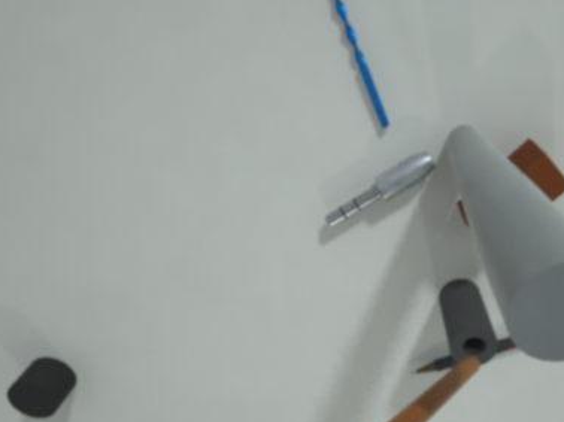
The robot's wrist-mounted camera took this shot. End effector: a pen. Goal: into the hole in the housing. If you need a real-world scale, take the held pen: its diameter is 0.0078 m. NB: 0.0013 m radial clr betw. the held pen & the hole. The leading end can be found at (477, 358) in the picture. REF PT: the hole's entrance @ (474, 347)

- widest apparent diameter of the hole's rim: 23 px
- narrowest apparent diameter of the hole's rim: 18 px
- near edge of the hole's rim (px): (471, 338)
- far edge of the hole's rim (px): (476, 356)
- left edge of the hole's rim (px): (463, 350)
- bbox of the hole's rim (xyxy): [462, 338, 485, 356]
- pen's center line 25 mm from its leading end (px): (462, 372)
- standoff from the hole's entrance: 11.8 mm
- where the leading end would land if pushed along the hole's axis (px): (473, 343)

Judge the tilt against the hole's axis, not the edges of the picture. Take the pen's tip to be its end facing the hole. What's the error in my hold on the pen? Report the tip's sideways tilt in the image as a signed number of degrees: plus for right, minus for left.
17°

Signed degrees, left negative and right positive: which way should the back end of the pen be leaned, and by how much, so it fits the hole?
+17°

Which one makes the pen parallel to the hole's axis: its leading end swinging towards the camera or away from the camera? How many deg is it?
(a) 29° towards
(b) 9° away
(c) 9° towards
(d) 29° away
a

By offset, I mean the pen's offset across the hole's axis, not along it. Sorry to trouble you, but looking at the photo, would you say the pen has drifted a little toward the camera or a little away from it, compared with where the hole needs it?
toward

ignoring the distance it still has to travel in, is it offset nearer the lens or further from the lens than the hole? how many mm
nearer the lens, 2.7 mm
